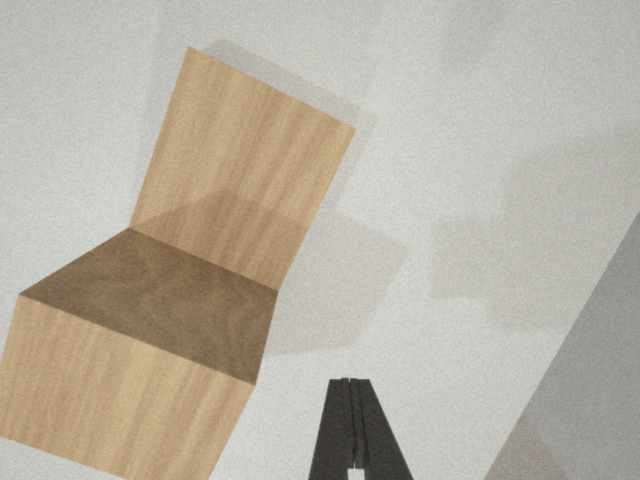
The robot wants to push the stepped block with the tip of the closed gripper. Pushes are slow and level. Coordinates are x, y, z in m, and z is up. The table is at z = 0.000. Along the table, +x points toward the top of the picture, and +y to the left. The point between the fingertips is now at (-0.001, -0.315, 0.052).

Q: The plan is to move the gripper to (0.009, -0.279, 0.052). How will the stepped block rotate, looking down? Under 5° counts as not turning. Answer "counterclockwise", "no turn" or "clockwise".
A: no turn

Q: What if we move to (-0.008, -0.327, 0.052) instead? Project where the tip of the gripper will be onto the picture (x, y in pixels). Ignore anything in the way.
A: (387, 409)

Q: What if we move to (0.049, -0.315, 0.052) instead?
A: (353, 223)

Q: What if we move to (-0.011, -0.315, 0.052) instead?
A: (348, 416)

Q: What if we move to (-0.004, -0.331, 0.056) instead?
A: (404, 405)

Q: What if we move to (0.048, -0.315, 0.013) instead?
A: (345, 196)
